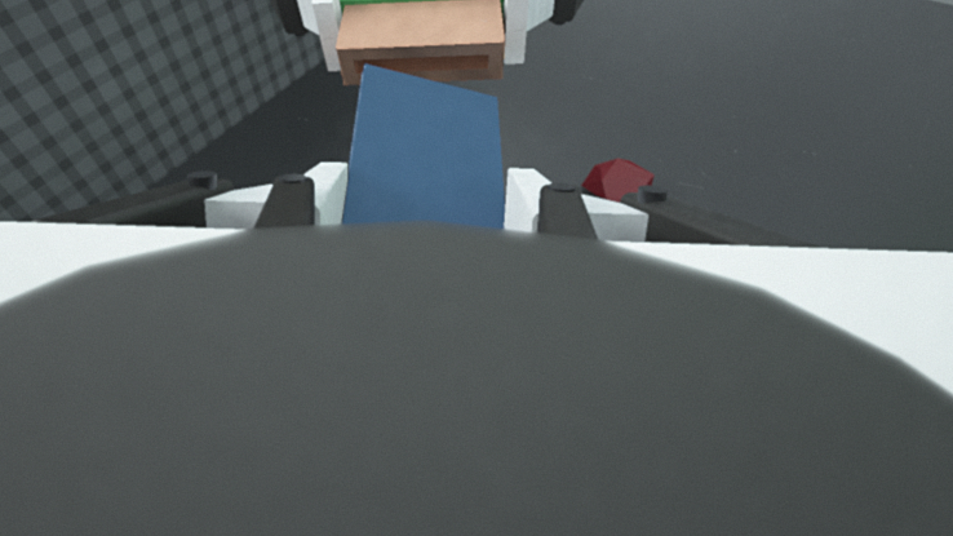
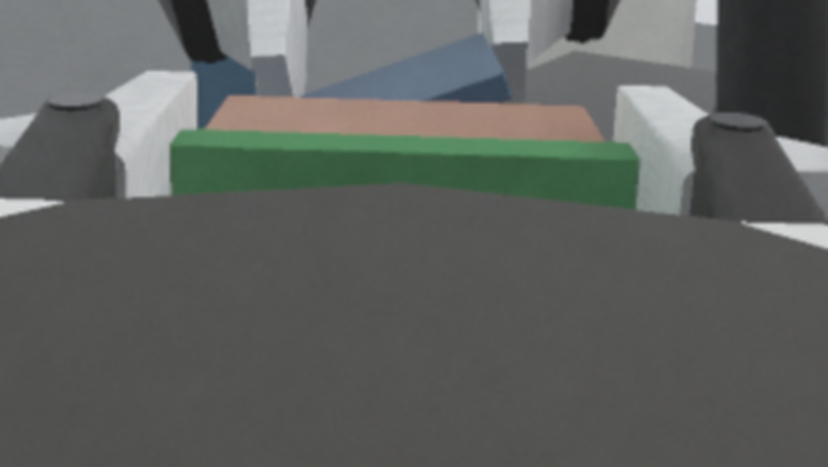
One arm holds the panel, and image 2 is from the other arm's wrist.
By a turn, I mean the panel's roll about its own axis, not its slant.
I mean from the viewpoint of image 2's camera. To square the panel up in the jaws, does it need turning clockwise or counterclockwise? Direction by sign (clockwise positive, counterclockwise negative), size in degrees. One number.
16
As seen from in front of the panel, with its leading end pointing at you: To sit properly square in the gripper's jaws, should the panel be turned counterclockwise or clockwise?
clockwise
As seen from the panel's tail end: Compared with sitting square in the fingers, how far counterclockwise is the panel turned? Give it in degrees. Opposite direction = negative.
-16
